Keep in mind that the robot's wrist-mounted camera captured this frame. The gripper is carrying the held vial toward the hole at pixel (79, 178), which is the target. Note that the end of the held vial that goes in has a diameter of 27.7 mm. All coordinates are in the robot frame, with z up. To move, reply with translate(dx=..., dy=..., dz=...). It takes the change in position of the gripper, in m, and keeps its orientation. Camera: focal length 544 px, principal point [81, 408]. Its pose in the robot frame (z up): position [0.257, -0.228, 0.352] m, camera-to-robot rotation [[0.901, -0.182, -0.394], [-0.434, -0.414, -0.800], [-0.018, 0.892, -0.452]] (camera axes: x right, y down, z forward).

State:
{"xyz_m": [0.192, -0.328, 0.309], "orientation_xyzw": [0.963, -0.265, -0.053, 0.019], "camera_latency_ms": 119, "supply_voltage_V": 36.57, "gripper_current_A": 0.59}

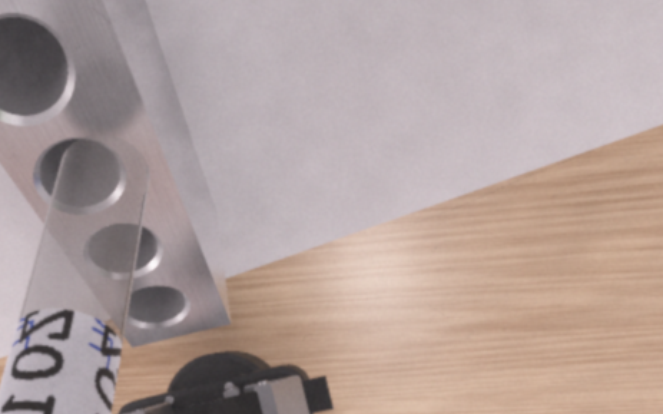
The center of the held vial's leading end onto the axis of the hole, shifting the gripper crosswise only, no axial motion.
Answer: translate(dx=-0.015, dy=-0.012, dz=0.000)
